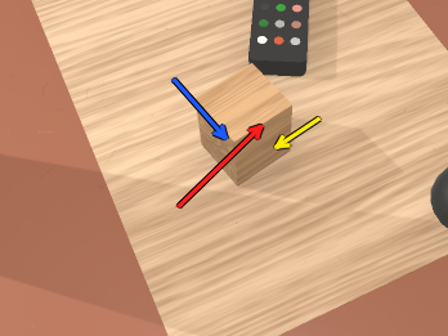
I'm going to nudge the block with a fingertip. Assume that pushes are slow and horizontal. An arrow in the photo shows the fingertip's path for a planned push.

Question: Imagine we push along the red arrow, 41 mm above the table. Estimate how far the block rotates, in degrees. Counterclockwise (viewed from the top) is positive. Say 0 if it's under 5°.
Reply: 28
